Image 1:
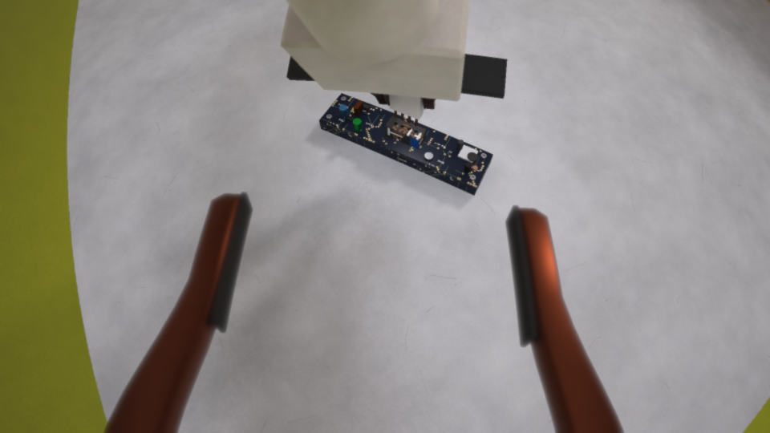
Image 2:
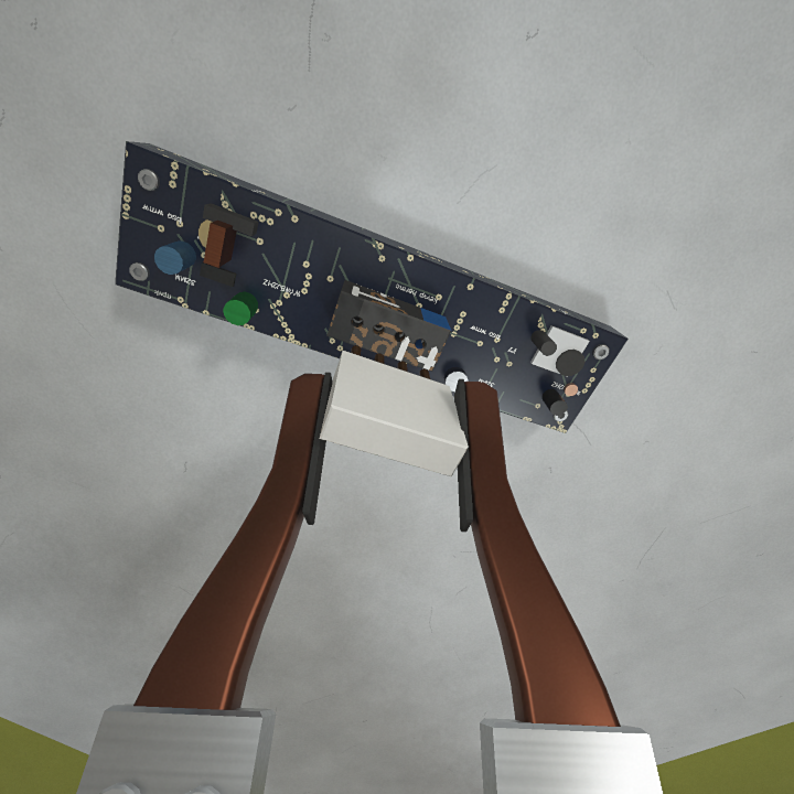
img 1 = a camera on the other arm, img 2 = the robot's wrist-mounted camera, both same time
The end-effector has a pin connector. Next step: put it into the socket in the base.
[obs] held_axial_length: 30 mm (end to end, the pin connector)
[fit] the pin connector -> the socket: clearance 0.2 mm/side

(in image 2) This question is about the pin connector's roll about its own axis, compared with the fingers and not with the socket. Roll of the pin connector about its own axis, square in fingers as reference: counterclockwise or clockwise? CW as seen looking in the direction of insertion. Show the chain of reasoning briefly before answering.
Across its tip, its midline runs from (352, 348) to (428, 374)
Square in the fingers, that would run from (350, 360) to (431, 362)
So it's rolled about 18° clockwise
=> Clockwise
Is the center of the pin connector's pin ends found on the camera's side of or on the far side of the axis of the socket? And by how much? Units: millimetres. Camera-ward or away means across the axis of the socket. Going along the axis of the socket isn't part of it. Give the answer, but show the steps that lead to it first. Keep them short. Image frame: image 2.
Image 2: tip at (390, 361), socket at (389, 333)
Image 1: tip at (405, 120), socket at (405, 127)
Let g be the gap along the axis, d the offset away from image 2's camera, and s the offset to the right in image 2
s ≈ 0.1 mm
In image 2 it looks 5.7 mm out along the axis: 0.34 g + 0.94 d = 5.7
In image 1 it looks 4.4 mm out along the axis: 0.64 g - 0.77 d - 0.04 s = 4.4
Solving: g = 9.9 mm, d = 2.5 mm
=> 2.5 mm to the far side
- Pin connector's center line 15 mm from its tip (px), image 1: (406, 105)
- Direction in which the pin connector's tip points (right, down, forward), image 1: [0.02, 0.45, 0.89]
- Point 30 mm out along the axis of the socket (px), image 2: (391, 395)
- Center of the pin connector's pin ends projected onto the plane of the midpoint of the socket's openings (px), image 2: (390, 344)
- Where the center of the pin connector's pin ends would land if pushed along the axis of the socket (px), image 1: (405, 130)
